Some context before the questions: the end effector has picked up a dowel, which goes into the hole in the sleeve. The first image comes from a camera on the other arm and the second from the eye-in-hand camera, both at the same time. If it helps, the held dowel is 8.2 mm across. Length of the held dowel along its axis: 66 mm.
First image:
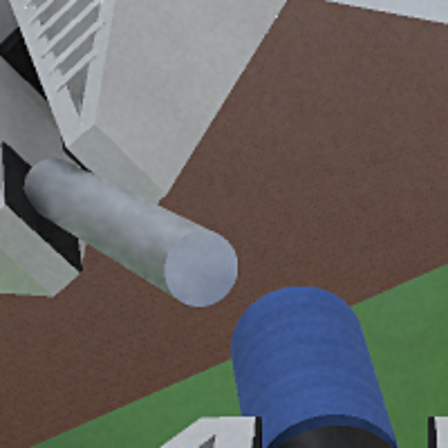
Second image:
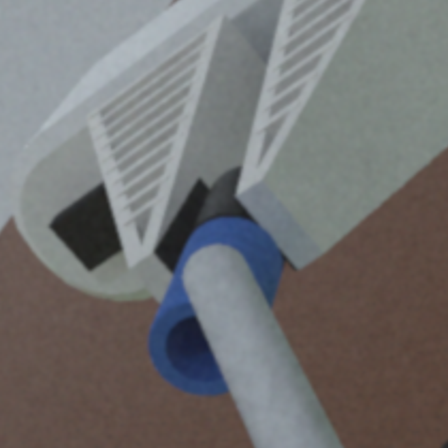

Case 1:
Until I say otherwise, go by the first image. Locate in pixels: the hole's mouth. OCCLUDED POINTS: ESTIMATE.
(296, 344)
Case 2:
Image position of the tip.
(201, 268)
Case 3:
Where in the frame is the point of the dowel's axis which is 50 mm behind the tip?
(81, 203)
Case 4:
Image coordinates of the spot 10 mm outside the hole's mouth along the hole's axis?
(286, 301)
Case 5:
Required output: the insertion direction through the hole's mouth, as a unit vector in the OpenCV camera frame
[0.14, 0.46, -0.88]
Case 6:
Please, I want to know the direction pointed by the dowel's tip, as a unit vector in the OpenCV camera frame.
[0.39, 0.19, -0.90]
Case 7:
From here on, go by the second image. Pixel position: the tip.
(215, 274)
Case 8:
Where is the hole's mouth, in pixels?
(202, 348)
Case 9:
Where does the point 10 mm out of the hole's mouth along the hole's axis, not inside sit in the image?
(188, 385)
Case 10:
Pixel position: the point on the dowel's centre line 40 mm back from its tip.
(294, 439)
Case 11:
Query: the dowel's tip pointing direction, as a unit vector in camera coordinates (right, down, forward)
[-0.26, -0.45, 0.85]
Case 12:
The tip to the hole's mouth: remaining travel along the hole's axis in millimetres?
3.5 mm
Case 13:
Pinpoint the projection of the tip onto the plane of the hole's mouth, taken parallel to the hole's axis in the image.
(219, 263)
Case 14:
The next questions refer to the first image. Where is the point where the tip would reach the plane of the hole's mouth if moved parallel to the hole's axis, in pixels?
(203, 283)
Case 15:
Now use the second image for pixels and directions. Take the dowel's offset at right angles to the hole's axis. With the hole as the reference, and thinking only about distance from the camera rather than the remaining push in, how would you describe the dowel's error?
Closer to the camera than the target
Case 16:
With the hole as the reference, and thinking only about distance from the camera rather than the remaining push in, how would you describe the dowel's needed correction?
Further from the camera
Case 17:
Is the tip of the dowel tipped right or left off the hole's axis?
left
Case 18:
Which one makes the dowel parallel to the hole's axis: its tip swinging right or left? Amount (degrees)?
right, 20 degrees
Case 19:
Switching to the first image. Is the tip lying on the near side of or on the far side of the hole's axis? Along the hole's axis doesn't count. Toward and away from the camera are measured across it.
near side
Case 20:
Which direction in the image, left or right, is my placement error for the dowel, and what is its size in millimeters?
Left, 8.4 mm
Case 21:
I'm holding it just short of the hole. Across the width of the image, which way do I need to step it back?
To the right.
